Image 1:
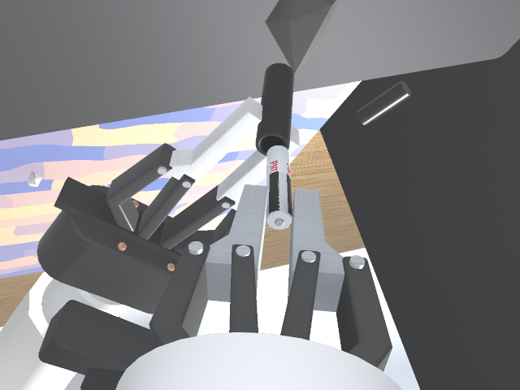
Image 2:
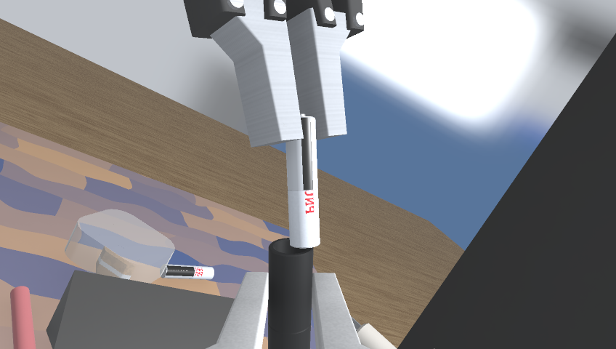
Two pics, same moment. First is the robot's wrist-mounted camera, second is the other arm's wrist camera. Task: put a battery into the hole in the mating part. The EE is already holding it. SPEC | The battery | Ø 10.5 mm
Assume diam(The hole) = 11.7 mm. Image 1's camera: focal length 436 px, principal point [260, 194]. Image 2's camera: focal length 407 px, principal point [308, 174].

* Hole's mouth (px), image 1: [272, 145]
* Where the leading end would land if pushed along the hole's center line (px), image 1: [278, 152]
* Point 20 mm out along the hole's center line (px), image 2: [292, 191]
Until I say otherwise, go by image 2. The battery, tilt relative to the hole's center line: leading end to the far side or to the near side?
Near side
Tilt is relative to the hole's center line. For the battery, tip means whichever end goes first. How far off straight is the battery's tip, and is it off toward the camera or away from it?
10.6°, toward the camera
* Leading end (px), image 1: [278, 154]
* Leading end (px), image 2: [304, 245]
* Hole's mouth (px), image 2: [291, 246]
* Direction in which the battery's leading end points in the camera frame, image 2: [0.04, 1.00, 0.05]
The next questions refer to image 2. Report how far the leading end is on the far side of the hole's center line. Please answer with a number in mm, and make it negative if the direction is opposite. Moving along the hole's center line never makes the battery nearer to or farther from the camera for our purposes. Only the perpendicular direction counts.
-1.3
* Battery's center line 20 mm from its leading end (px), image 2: [302, 187]
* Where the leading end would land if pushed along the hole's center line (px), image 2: [304, 247]
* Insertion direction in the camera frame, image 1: [0.09, -0.78, 0.61]
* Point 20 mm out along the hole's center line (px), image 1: [269, 178]
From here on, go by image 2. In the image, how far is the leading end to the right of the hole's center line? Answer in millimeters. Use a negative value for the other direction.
4.8
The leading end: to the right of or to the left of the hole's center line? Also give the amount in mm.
4.8 mm right
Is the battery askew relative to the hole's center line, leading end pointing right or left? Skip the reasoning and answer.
Right
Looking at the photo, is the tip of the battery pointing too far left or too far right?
It's pointing too far right.
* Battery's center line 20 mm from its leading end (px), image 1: [278, 181]
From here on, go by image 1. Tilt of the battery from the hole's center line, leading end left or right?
Left
